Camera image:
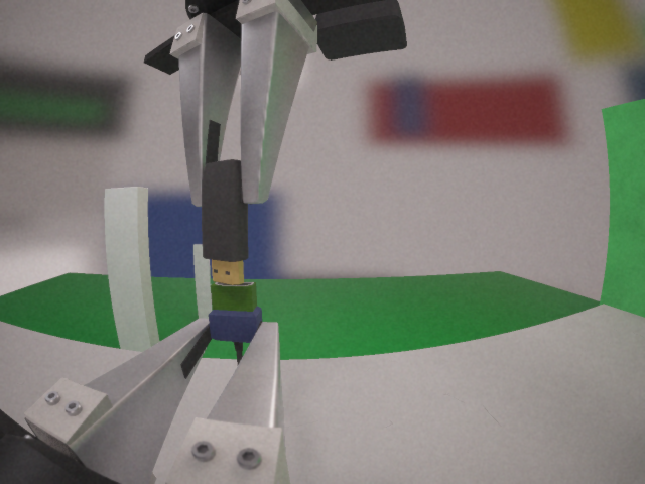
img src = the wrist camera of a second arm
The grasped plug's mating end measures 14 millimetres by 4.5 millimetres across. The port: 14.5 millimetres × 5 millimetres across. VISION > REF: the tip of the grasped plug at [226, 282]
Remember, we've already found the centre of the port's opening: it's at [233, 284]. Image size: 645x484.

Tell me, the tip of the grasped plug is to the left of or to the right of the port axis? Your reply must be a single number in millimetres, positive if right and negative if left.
-3

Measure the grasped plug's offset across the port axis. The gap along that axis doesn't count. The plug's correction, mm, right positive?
3 mm

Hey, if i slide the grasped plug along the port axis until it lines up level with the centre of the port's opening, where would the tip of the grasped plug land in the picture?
[226, 288]

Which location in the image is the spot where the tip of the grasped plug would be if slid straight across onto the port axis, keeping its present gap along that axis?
[232, 278]

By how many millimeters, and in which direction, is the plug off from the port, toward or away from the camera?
7 mm toward the camera

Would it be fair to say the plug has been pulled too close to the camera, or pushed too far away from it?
pulled

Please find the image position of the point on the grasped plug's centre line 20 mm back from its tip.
[224, 229]

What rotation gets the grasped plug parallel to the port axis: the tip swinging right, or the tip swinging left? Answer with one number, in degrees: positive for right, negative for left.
0

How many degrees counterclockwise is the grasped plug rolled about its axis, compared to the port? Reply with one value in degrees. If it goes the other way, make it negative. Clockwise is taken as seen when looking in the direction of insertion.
-24

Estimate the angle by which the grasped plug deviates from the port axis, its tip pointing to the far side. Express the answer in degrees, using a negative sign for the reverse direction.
1
